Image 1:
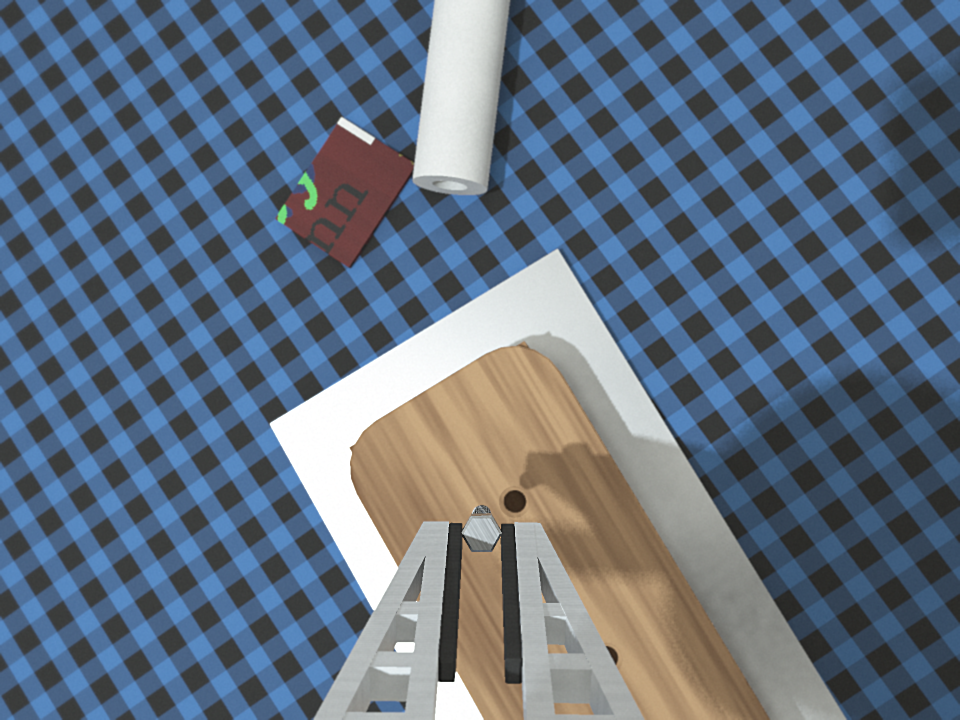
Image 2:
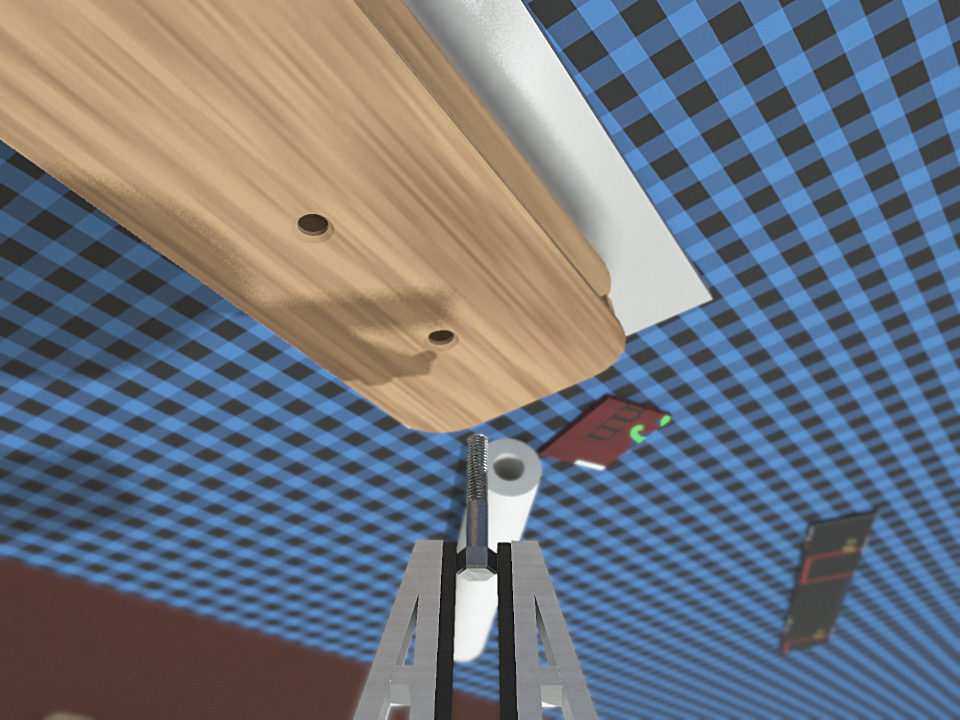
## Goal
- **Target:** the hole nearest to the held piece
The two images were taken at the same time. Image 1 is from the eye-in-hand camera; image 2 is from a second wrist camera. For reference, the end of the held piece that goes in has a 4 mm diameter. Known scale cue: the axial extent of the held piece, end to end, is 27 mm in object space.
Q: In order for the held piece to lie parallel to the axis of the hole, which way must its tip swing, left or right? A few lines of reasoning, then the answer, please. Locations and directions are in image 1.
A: Tip at (481, 514)
20 mm back along its center line: (481, 528)
If it were straight, that would be at (468, 526)
The difference has a component of 12.6 px right
At about 5.48 px/mm, that's 12.6 / 5.48 = 2.3 mm
Its back end leans asin(2.3 / 20) = 7° that way, so its tip points left
Answer: Right

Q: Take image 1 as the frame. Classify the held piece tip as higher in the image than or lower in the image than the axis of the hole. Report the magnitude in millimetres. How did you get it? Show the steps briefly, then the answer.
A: Tip at (481, 514), hole at (514, 501)
Gap along the axis ≈ 23.9 mm
Pushed straight in, it lands at (493, 502)
Its miss has a component of 1.2 px toward the bottom of the picture
Scale that way ≈ 4.4 px/mm
Offset = 1.2 / 4.4 = 0.3 mm
Answer: Lower, 0.3 mm
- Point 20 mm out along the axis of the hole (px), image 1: (506, 511)
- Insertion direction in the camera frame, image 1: [0.12, 0.06, 0.99]
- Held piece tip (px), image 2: (477, 438)
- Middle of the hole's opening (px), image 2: (441, 340)
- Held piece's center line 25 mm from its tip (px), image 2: (477, 563)
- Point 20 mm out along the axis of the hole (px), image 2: (450, 424)
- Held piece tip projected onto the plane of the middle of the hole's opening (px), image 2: (464, 337)
